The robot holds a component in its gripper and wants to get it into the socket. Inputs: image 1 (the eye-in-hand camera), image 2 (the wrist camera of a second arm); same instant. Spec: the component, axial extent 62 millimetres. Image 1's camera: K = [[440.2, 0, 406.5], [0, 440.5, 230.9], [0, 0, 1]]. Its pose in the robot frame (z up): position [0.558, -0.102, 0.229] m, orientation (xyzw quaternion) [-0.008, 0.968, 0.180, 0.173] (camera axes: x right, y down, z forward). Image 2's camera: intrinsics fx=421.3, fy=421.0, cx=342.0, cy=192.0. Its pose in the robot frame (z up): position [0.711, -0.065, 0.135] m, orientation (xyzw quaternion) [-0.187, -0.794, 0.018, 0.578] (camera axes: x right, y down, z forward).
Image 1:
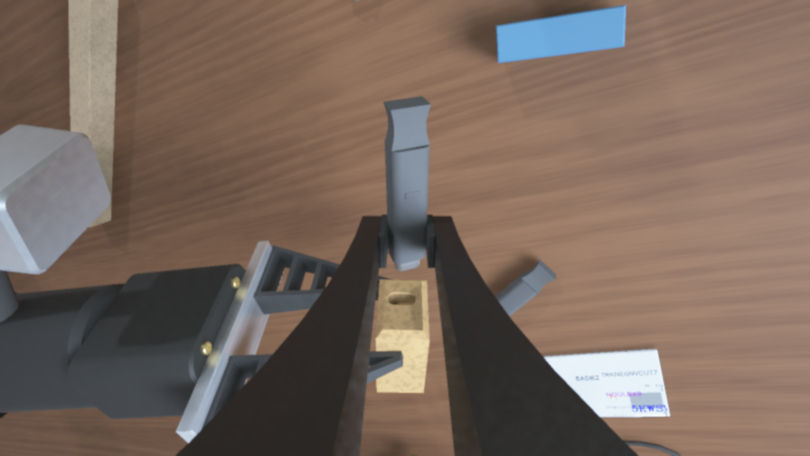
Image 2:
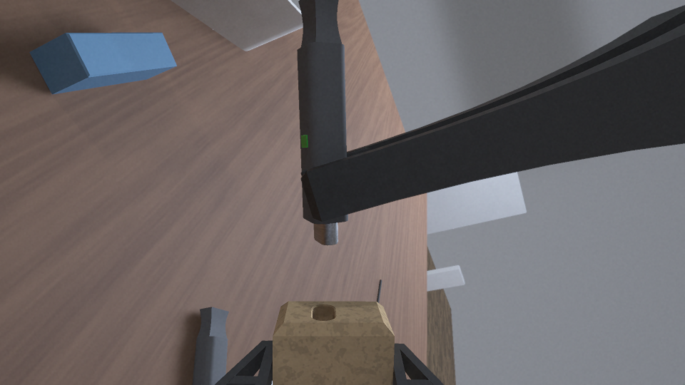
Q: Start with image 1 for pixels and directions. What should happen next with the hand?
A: Tilt the component's back end 2° right and 3° toward the camera, pivoting on its tip. Roll it 21° clockwise, as seen from its back end. Shift the component 1 mm left. Then push it straight in.

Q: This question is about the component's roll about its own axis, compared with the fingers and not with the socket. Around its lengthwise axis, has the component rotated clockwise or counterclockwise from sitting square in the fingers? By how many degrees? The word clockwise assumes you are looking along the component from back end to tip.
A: 21° counterclockwise
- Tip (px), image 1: (406, 265)
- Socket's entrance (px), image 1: (401, 298)
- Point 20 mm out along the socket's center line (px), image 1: (403, 263)
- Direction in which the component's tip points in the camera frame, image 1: [0.00, 0.79, 0.62]
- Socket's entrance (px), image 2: (323, 312)
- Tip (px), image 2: (325, 241)
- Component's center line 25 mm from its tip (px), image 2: (323, 147)
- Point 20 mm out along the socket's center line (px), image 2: (324, 239)
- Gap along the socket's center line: 19 mm
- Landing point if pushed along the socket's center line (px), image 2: (324, 310)
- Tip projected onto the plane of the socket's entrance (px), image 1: (405, 299)

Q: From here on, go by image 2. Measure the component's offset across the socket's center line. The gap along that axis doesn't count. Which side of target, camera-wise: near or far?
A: Far.
